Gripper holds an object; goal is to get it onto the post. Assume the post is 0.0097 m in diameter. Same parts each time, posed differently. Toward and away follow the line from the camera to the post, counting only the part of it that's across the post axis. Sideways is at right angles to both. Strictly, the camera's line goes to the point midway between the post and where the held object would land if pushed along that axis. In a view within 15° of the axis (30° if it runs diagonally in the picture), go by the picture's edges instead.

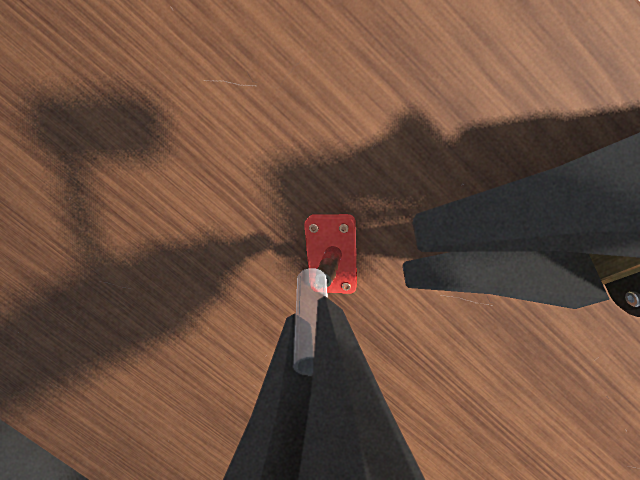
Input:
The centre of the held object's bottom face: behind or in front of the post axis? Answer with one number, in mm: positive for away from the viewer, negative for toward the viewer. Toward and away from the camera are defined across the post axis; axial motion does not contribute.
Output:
-3
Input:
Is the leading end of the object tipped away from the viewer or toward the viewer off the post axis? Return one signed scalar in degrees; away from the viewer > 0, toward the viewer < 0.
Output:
-11.3
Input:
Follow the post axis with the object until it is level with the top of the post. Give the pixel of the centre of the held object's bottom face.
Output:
(315, 270)

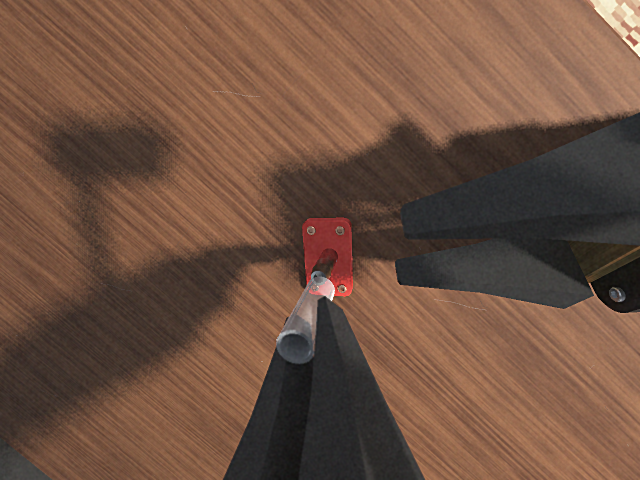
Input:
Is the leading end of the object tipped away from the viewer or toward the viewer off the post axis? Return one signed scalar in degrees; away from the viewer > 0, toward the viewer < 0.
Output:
0.0
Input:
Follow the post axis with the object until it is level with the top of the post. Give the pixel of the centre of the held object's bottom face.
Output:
(324, 280)

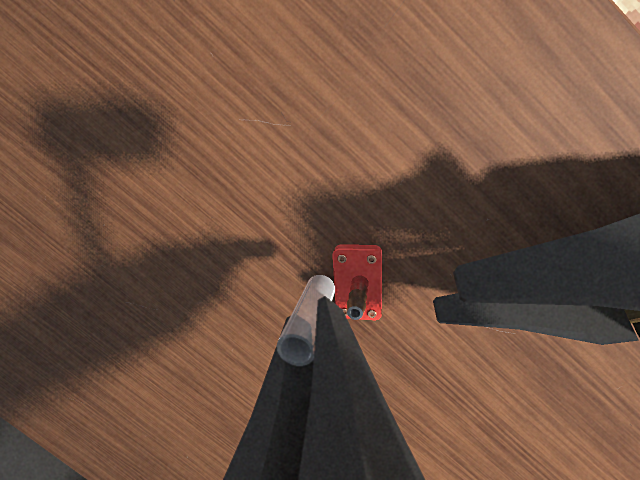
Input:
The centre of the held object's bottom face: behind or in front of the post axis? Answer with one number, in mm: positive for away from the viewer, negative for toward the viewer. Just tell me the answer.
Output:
-14
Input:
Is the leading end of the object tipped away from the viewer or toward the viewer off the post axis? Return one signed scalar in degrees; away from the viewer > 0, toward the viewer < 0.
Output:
0.0
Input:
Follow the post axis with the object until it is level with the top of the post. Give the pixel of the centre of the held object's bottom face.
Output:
(324, 278)

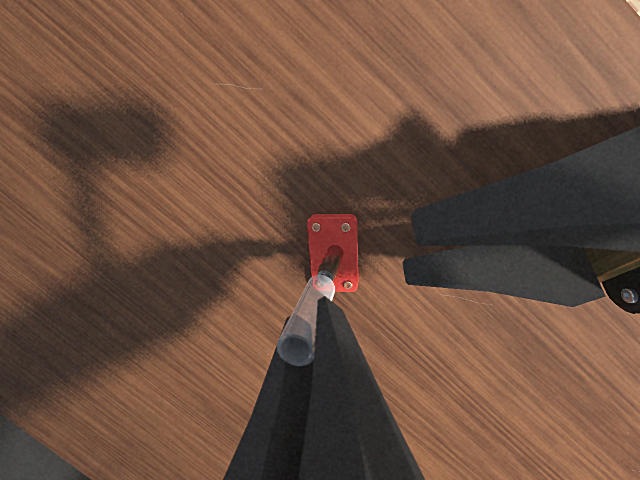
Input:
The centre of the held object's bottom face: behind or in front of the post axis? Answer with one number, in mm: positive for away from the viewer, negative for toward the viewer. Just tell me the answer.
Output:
0
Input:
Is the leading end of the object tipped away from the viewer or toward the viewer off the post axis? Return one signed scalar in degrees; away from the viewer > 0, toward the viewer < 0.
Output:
0.0
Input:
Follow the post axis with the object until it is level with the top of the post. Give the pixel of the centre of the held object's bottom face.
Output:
(325, 277)

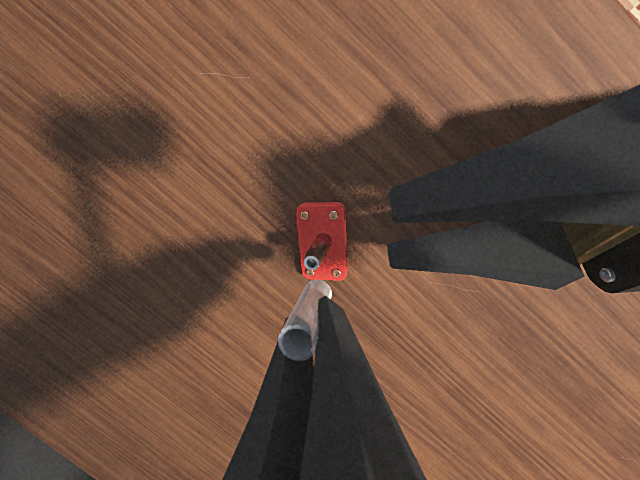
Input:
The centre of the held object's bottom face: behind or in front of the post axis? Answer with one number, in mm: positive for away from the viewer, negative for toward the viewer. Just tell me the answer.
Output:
6
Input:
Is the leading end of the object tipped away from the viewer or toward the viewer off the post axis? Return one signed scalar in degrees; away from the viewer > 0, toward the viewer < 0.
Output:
8.6
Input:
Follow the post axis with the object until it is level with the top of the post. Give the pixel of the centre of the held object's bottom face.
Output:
(323, 280)

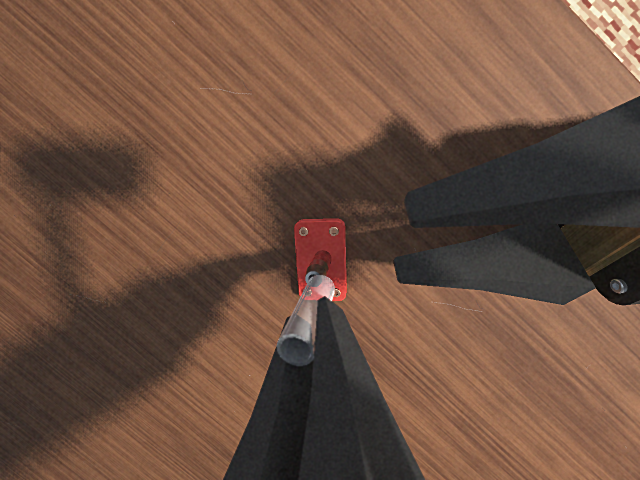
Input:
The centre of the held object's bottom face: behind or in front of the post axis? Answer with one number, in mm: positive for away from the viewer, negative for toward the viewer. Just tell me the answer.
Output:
1
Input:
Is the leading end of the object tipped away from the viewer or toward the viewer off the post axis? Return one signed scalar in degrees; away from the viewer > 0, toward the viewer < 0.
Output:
-7.1
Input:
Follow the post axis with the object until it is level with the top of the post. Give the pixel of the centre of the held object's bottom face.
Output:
(321, 285)

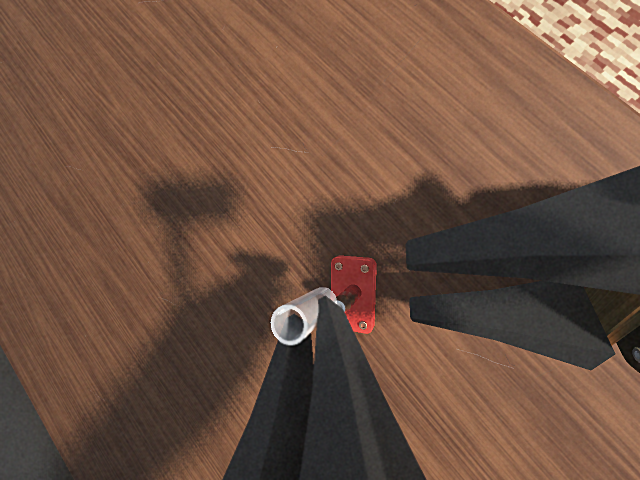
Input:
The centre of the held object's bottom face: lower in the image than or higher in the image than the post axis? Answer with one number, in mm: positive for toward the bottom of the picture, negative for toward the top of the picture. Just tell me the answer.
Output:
-10
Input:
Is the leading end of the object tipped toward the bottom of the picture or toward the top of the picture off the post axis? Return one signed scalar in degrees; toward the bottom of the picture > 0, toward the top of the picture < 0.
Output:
7.4
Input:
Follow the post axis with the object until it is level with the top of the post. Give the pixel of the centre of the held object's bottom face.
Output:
(338, 288)

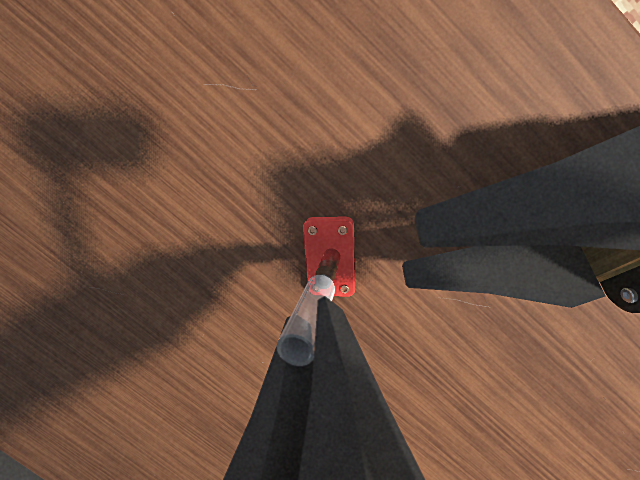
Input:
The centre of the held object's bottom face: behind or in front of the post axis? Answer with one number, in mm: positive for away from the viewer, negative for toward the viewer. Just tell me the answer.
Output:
0
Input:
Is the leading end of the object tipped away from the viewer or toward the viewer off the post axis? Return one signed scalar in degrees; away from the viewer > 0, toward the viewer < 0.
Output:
-1.6
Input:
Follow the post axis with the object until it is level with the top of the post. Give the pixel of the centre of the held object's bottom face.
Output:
(323, 281)
